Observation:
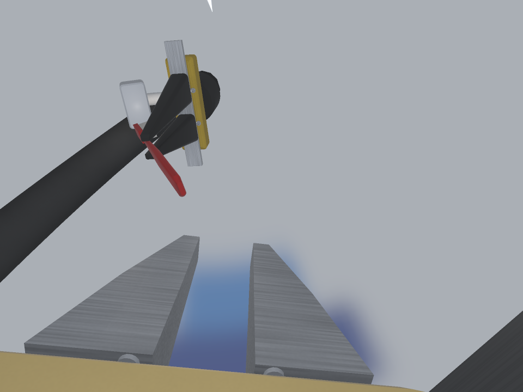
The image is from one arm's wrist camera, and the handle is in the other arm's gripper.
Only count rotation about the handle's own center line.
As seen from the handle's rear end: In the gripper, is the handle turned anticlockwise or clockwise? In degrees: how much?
clockwise, 9°
